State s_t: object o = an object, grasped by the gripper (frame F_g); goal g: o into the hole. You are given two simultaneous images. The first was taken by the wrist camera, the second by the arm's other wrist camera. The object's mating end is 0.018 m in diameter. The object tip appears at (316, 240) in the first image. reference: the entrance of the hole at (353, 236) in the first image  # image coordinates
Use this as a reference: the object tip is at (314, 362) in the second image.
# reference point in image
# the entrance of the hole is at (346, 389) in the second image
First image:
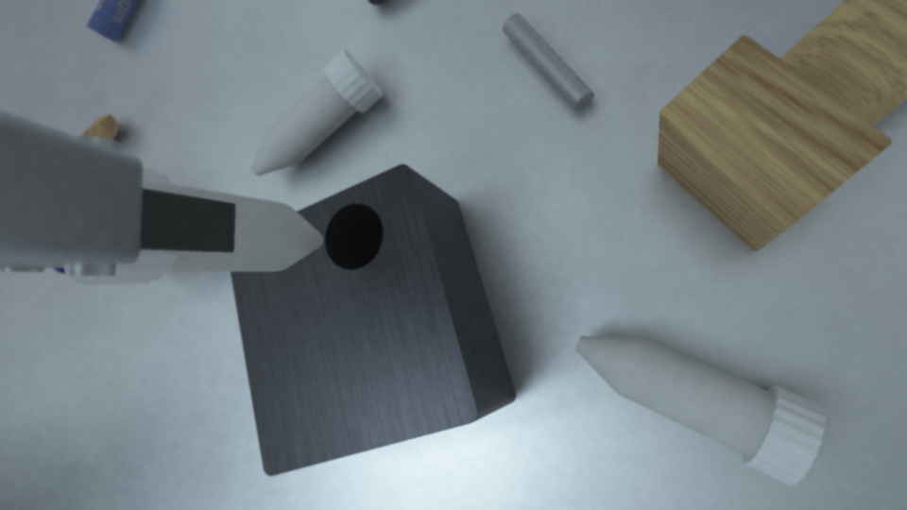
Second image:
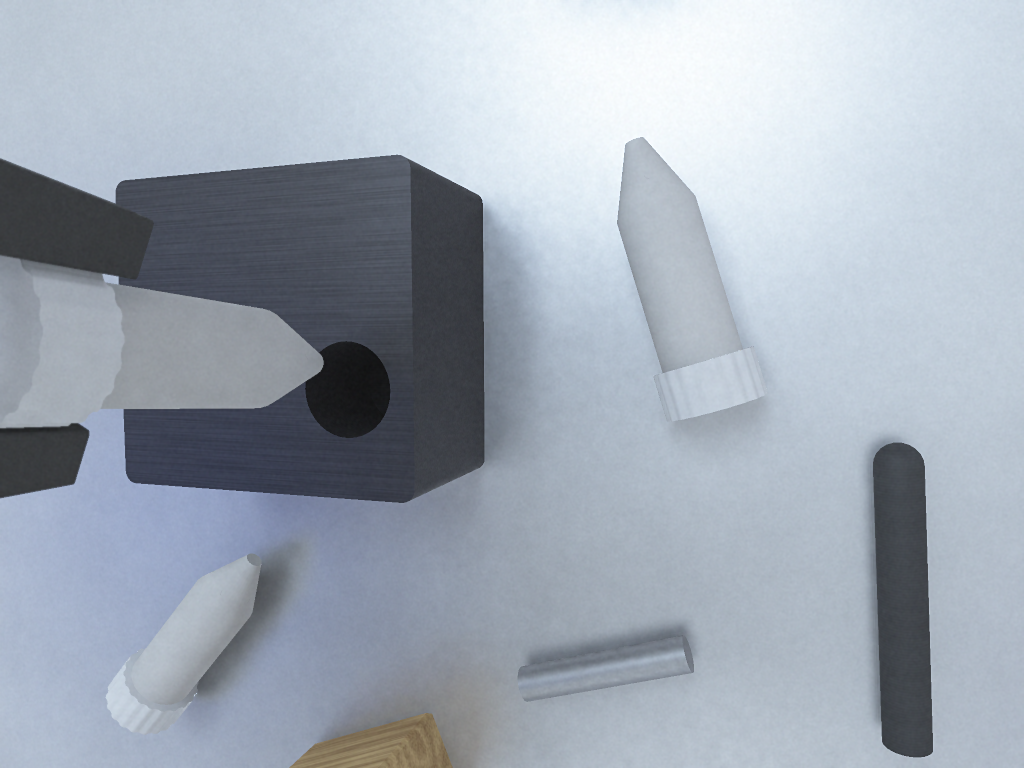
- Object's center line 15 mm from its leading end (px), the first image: (279, 237)
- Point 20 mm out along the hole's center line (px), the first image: (313, 223)
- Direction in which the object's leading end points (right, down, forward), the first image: [0.41, 0.03, 0.91]
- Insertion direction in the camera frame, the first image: [0.36, 0.15, 0.92]
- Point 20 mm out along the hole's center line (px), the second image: (290, 396)
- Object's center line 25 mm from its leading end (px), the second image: (217, 355)
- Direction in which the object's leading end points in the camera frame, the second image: [0.41, 0.03, 0.91]
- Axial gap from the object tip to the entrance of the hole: 10.5 mm
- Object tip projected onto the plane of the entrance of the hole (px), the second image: (342, 361)
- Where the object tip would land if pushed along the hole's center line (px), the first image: (337, 245)
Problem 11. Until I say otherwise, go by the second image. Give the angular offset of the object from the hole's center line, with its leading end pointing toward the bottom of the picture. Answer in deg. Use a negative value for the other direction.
+5
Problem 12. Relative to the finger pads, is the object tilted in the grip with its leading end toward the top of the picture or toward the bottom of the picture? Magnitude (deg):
0 degrees
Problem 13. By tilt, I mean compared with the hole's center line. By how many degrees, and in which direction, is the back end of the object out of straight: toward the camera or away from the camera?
5°, away from the camera
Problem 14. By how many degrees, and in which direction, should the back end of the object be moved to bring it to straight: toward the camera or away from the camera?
5°, toward the camera
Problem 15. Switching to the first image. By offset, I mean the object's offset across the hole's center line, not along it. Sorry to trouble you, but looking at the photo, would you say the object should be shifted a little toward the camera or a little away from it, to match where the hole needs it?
toward
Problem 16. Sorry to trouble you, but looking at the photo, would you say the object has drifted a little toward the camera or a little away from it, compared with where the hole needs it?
away
